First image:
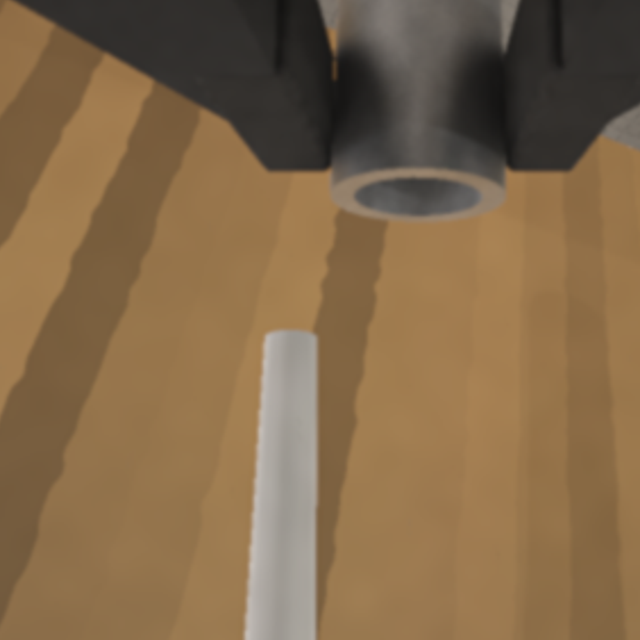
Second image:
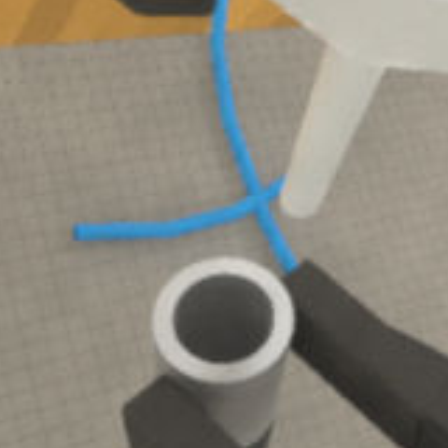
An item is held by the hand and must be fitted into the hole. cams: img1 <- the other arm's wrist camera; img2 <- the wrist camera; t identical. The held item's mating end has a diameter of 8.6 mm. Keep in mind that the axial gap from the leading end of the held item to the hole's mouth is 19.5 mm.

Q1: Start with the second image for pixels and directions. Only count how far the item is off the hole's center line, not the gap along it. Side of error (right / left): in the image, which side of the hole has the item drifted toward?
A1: Right
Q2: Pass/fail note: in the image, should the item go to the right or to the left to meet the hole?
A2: To the left
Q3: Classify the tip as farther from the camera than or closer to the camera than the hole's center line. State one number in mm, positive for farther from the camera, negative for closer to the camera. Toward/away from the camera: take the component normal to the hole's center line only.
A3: +13.8
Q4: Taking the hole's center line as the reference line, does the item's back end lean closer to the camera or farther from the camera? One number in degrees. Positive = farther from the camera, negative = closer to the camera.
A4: -7
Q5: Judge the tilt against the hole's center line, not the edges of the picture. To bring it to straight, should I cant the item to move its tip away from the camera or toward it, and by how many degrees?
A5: Tip toward the camera, 7°
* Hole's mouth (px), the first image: (418, 198)
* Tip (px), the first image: (291, 337)
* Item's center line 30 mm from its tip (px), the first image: (282, 578)
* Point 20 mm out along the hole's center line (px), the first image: (417, 341)
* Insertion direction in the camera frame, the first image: [0.01, -0.97, 0.24]
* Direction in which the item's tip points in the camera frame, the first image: [-0.03, -0.92, 0.39]
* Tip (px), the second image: (299, 200)
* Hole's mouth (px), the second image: (224, 317)
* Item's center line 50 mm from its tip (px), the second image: (365, 35)
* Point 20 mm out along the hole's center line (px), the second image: (229, 260)
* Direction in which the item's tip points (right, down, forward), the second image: [-0.30, 0.51, 0.81]
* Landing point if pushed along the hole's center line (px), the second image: (289, 257)
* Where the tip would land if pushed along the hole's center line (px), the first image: (297, 200)
